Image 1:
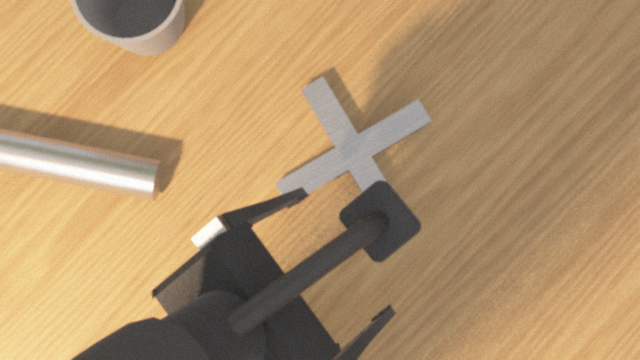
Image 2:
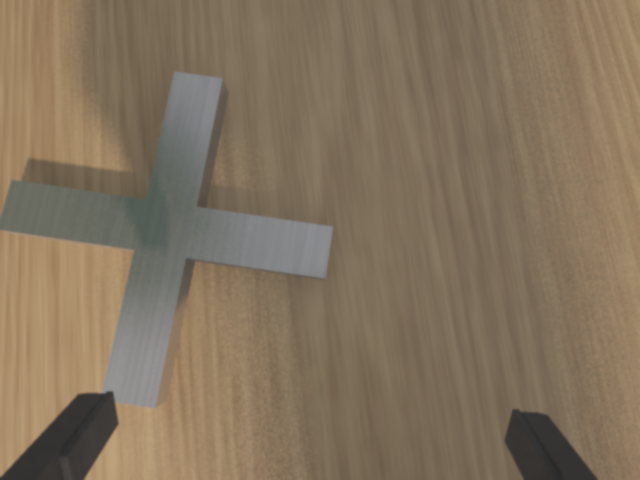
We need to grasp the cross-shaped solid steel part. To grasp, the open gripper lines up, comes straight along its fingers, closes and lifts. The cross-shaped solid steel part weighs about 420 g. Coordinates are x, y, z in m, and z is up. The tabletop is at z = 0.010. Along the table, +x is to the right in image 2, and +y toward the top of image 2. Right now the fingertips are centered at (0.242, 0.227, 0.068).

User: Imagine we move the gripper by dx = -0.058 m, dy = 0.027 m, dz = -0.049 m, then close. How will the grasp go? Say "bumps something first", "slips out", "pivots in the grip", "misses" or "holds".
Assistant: holds

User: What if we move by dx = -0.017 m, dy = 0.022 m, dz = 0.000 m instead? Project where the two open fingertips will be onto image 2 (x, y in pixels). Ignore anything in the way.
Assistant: (57, 315) and (433, 331)

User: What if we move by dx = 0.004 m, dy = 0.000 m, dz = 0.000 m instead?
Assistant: (133, 406) and (524, 424)
